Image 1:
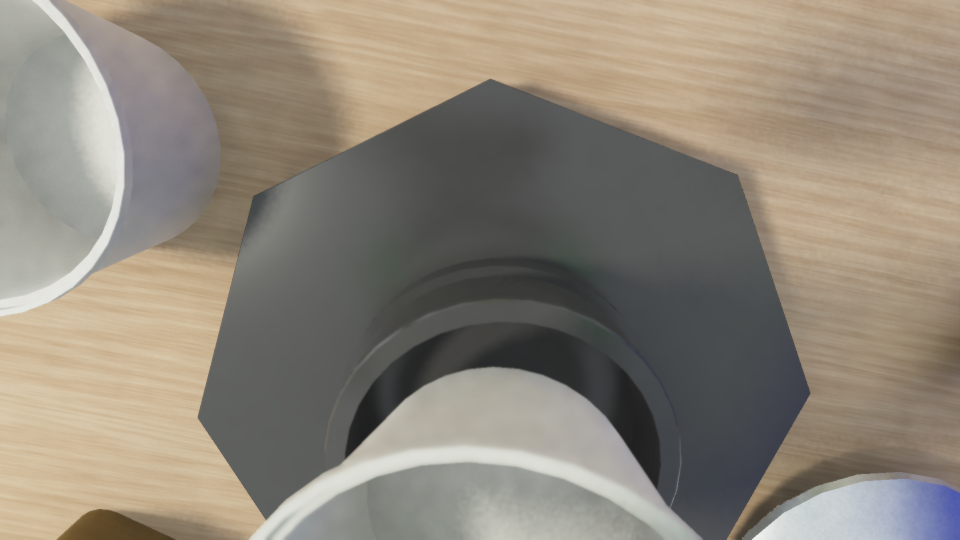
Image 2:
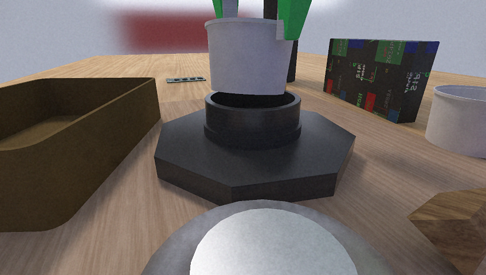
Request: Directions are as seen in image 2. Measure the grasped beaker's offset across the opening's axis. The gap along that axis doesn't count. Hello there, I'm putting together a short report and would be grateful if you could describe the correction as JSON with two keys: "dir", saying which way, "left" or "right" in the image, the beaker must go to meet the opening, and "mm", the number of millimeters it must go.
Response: {"dir": "right", "mm": 3}
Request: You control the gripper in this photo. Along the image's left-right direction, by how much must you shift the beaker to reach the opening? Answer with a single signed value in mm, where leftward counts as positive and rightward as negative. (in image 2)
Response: -3 mm
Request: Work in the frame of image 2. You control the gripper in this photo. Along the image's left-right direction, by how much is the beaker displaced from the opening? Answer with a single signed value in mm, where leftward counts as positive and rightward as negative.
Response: +3 mm
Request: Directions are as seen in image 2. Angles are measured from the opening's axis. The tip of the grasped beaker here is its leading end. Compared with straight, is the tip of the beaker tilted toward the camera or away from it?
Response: The tip is tilted 8° toward the camera.
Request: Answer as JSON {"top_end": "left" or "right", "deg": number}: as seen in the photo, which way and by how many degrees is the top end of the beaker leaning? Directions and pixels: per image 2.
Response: {"top_end": "right", "deg": 3}
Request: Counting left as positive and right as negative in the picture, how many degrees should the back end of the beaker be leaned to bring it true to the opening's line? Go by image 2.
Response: 3°
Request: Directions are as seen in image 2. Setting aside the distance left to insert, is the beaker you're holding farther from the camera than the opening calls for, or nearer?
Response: Nearer
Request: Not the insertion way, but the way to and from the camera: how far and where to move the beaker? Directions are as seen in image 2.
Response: 1 mm farther from the camera
